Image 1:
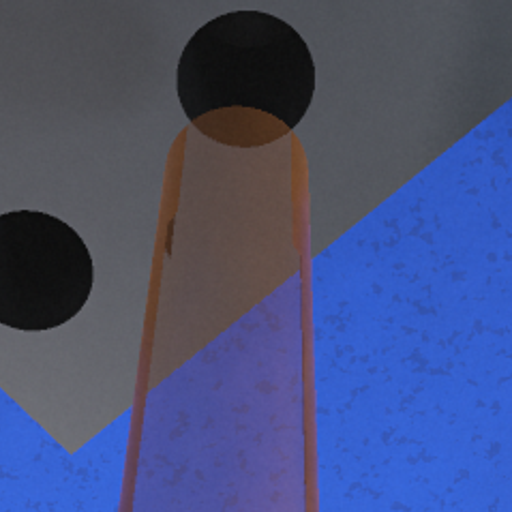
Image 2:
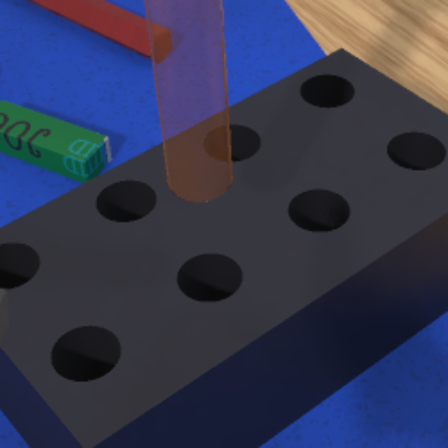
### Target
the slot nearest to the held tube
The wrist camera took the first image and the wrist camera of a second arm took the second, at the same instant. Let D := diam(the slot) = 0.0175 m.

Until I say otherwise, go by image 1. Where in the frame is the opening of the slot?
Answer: (245, 80)
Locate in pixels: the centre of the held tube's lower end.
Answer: (236, 170)
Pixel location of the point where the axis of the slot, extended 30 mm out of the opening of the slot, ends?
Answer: (241, 158)
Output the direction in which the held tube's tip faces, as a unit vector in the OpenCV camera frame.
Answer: [0.08, -0.57, 0.82]
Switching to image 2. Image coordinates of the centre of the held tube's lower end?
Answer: (200, 180)
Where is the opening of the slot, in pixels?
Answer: (209, 277)
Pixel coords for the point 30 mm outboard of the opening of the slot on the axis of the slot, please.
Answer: (203, 194)
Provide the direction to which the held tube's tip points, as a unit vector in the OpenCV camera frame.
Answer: [0.04, 0.65, 0.76]
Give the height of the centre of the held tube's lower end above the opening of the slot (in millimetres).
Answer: 34 mm
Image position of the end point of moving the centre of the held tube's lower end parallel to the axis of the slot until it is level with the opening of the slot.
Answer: (208, 277)
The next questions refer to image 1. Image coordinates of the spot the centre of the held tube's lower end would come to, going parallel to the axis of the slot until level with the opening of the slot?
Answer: (241, 80)
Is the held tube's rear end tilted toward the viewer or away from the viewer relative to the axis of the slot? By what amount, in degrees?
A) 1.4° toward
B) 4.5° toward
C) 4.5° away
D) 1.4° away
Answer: C
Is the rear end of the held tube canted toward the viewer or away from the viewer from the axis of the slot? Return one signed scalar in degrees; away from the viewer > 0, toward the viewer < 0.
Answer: 4.5
